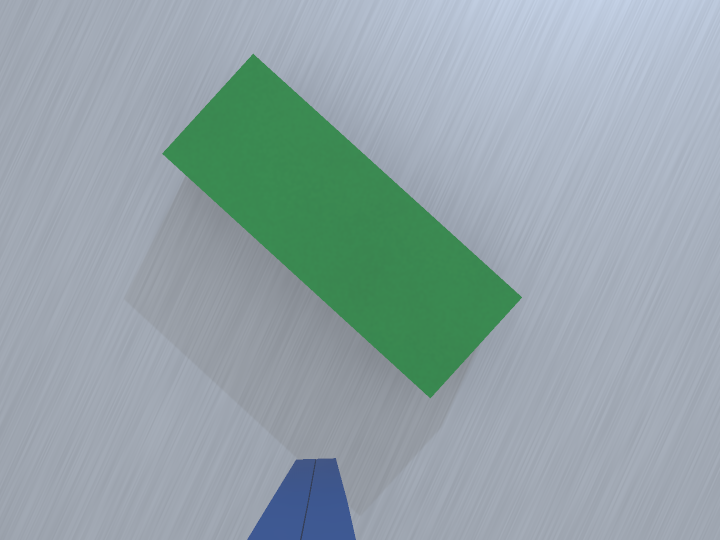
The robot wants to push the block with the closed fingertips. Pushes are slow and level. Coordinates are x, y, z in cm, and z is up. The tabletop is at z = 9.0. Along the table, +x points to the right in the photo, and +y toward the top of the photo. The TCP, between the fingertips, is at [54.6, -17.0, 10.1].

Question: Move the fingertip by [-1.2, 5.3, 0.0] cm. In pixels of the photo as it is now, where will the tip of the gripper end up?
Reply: [249, 175]

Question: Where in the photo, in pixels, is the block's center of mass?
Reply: [343, 228]

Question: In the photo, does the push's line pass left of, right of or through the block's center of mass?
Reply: Left of it

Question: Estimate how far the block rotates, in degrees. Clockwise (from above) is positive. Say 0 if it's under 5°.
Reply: 19
